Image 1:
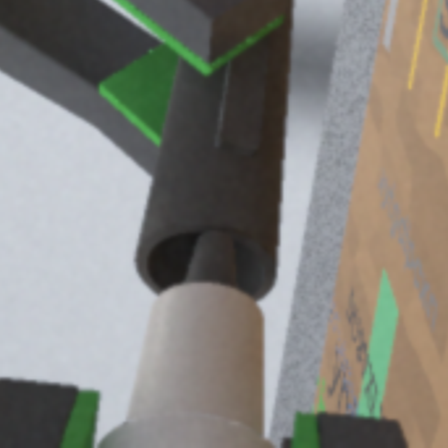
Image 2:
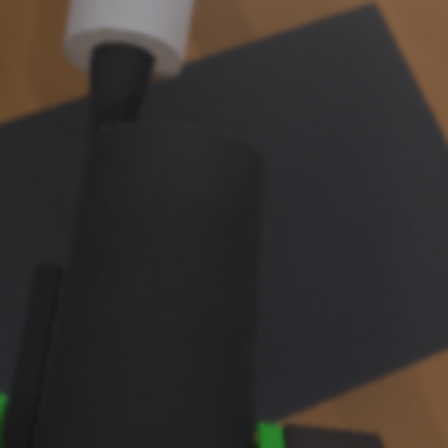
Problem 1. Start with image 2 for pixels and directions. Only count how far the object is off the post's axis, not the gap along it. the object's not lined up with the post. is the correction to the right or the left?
to the left
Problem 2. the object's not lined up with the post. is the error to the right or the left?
to the right
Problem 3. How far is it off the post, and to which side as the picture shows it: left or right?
7.3 mm to the right
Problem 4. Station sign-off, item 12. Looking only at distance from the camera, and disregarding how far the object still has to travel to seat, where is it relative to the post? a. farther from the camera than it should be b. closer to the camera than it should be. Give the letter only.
b
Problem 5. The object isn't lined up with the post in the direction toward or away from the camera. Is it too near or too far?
Too near
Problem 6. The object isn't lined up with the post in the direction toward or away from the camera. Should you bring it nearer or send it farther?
Farther
